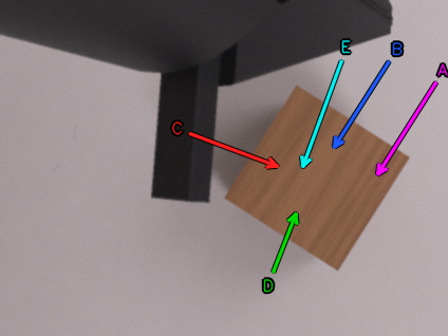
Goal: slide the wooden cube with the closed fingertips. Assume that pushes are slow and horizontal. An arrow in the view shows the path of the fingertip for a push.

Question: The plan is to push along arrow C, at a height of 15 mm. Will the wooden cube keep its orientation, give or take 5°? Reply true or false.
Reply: true
